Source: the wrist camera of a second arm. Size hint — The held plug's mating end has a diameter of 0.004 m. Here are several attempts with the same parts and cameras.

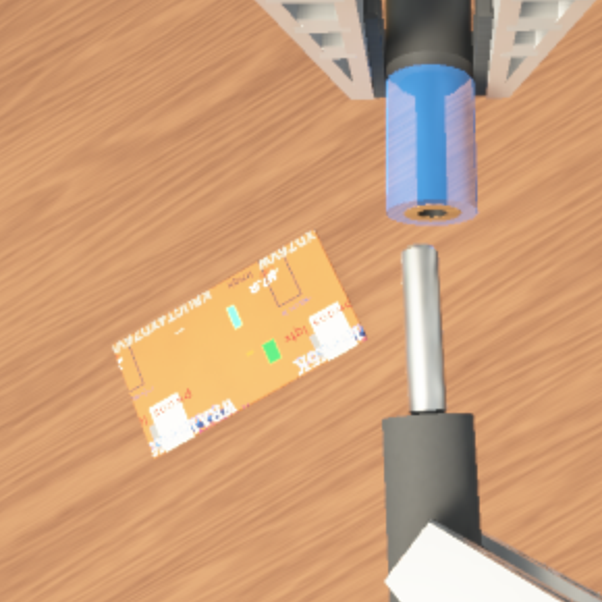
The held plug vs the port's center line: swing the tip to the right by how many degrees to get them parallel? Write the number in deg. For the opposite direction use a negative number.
2

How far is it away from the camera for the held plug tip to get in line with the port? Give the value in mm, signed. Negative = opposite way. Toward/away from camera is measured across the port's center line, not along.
23.7
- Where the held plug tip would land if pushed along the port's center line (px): (417, 151)
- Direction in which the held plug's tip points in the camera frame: [-0.06, -0.98, 0.21]
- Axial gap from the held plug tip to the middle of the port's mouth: 10.8 mm

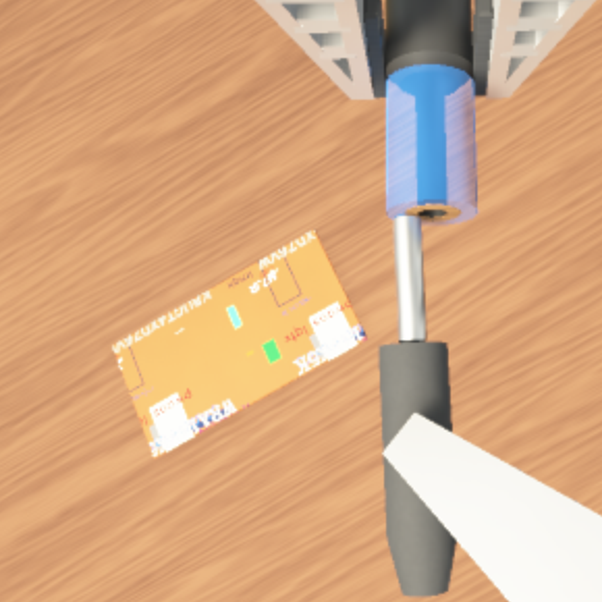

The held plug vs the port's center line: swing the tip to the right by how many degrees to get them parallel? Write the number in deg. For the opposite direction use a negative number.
2
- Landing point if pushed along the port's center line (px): (406, 213)
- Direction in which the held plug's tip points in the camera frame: [-0.06, -0.99, 0.13]
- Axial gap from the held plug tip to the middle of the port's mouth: 0.2 mm

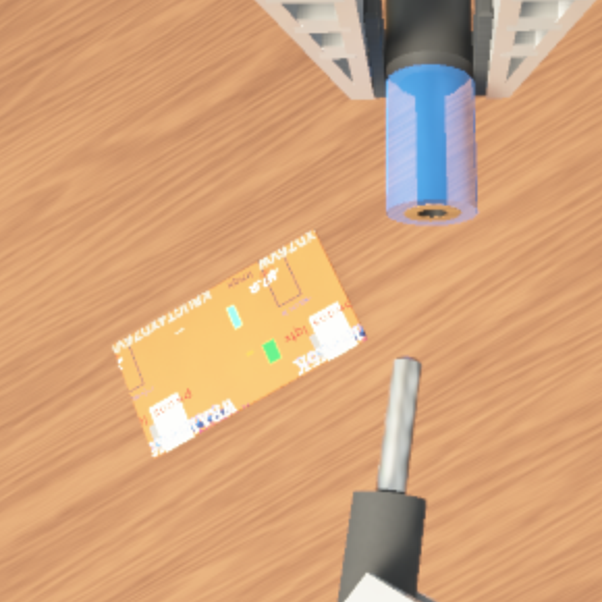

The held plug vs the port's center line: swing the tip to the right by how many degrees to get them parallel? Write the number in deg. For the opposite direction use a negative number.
-8
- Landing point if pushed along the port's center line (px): (406, 213)
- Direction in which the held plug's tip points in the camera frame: [0.10, -0.93, 0.34]
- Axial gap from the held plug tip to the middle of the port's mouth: 20.2 mm

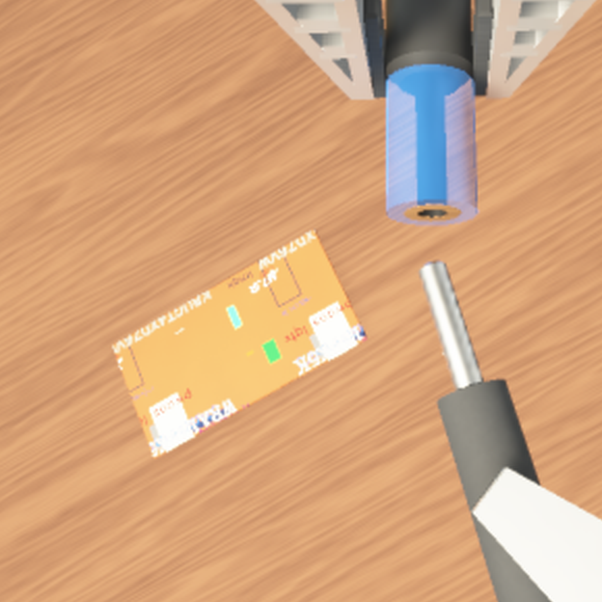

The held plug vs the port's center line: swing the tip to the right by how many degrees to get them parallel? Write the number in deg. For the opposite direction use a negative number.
16

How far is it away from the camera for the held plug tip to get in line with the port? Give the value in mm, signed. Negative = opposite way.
1.5
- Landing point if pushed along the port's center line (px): (430, 210)
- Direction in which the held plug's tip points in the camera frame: [-0.30, -0.92, 0.26]
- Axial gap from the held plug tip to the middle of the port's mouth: 7.7 mm

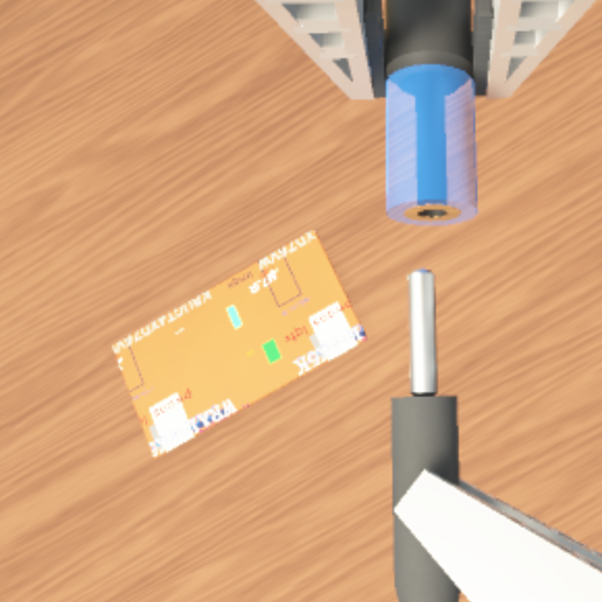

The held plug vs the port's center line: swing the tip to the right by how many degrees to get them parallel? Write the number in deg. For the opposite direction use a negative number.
0

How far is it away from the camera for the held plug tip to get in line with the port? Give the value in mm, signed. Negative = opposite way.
-5.7
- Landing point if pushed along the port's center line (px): (420, 224)
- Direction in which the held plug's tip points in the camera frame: [-0.03, -0.99, 0.14]
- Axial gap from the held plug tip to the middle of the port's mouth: 6.9 mm
